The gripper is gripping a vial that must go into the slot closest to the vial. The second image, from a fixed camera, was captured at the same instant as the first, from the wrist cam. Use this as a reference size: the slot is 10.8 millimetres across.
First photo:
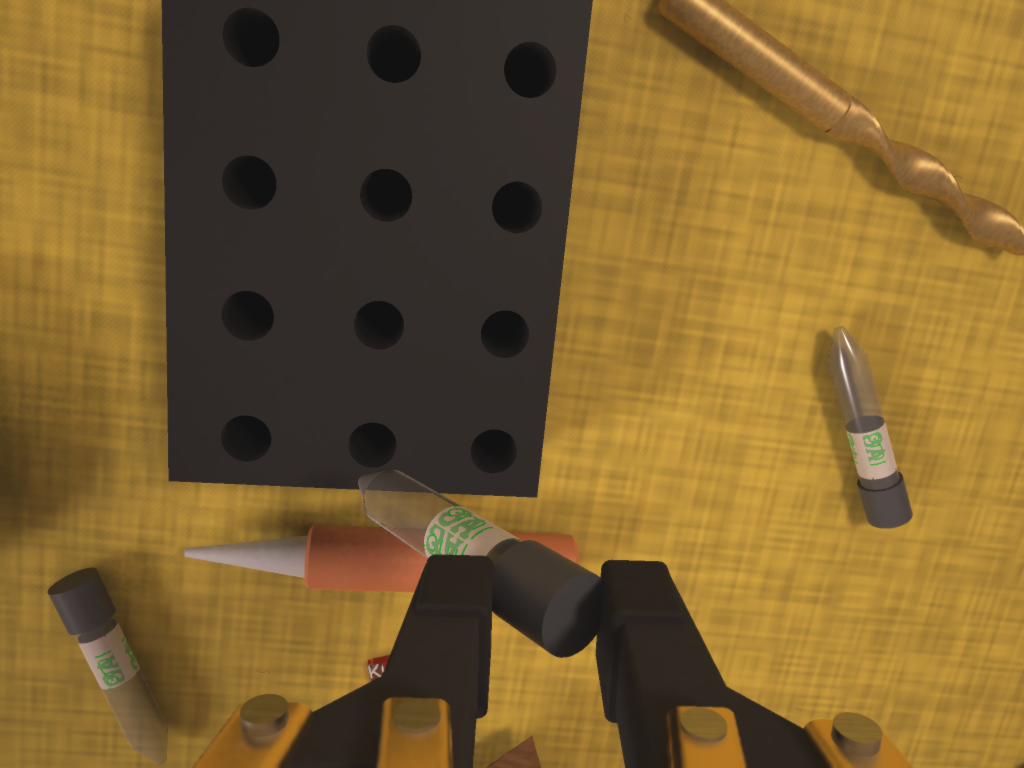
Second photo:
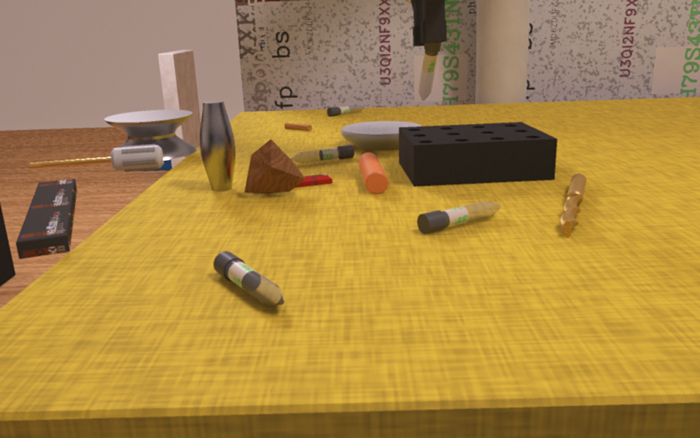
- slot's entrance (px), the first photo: [372, 445]
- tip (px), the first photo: [364, 481]
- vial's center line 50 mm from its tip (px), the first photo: [529, 585]
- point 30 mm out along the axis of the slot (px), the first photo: [364, 498]
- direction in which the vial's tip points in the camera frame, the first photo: [-0.62, -0.21, 0.75]
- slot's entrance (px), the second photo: [419, 135]
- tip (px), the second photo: [423, 99]
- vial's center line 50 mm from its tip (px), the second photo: [432, 45]
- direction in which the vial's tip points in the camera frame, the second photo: [-0.05, 0.65, 0.76]
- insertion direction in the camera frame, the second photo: [0.03, 0.95, 0.30]
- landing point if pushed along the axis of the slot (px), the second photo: [423, 135]
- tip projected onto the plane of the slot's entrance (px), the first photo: [371, 433]
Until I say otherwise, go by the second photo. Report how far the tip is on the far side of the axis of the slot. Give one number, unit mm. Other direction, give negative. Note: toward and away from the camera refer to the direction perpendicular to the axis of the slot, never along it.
1
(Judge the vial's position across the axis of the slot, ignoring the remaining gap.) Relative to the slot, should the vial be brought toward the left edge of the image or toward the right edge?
It should be brought toward the left edge.
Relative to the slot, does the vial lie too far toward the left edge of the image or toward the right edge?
It lies too far toward the right edge.
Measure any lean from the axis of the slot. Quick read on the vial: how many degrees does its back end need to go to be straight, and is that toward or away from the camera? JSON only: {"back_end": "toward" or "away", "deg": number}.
{"back_end": "away", "deg": 31}
